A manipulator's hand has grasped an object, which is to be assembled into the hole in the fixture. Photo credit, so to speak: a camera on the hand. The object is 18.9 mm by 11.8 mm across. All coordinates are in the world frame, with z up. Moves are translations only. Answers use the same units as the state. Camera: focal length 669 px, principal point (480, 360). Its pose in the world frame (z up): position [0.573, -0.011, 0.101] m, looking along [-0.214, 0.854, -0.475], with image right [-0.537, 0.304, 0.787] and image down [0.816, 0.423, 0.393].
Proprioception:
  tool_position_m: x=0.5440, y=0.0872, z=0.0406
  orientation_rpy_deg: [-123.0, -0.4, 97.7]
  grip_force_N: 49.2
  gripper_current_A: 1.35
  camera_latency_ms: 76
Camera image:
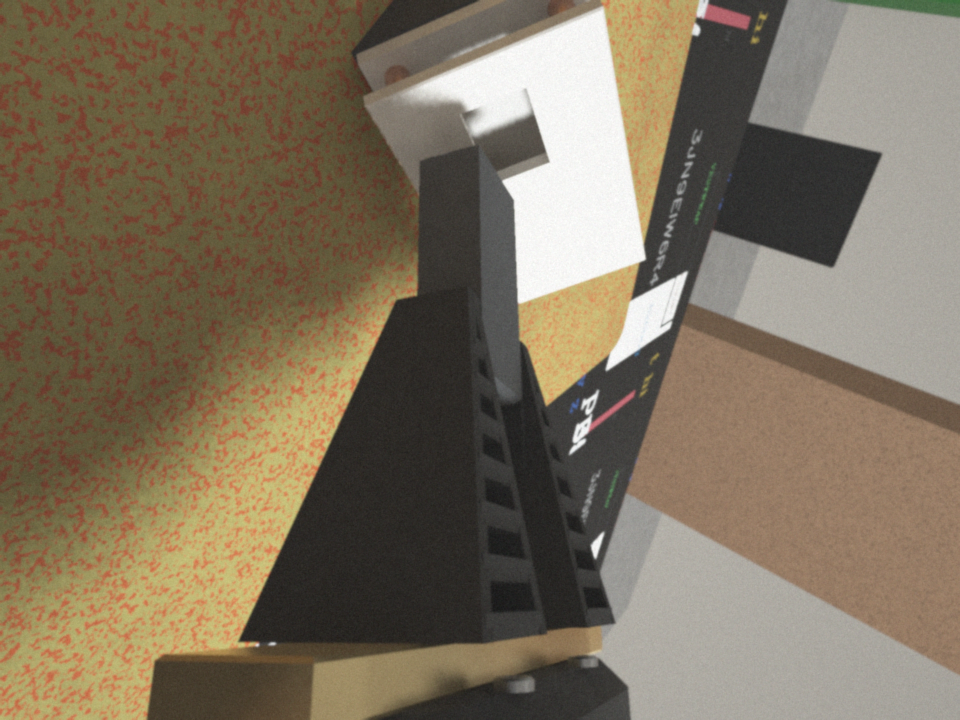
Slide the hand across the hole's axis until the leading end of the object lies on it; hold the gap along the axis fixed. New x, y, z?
x=0.5375, y=0.0876, z=0.0469

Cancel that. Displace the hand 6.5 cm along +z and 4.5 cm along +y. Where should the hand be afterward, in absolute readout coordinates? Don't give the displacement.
x=0.5440, y=0.1322, z=0.1056

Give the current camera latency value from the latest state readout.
76 ms
